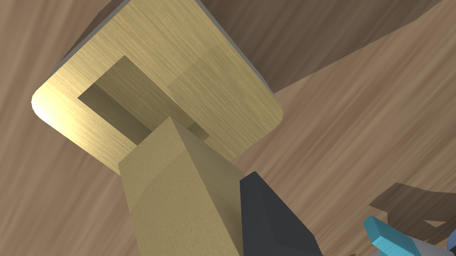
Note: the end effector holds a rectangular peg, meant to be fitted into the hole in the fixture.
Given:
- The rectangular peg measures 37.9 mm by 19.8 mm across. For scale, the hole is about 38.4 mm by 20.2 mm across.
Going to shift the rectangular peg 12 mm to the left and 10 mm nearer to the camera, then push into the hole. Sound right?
Not yet. Tilt the rectangular peg's rear end 15° to the left and 6° nearer to the camera, pivoting on its tip. Then make that move, and slide it straight in.
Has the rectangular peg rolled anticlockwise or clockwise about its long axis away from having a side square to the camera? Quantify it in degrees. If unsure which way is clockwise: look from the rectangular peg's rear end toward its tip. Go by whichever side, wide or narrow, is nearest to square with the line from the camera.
Anticlockwise, 23°
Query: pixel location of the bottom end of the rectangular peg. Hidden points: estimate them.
[187, 168]
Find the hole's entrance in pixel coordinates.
[148, 118]
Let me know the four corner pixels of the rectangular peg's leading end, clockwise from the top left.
[117, 163], [169, 115], [242, 171], [200, 208]
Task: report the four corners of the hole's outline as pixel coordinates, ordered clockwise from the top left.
[77, 97], [124, 54], [210, 135], [167, 169]
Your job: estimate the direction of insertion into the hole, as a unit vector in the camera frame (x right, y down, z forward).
[-0.16, -0.50, 0.85]
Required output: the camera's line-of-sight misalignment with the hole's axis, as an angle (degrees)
29°
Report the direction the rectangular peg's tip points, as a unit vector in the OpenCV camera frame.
[-0.40, -0.57, 0.72]
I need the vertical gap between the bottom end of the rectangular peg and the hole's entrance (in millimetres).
14 mm
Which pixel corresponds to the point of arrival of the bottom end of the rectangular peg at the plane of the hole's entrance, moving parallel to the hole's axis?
[185, 144]
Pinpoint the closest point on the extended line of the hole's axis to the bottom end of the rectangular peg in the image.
[145, 140]
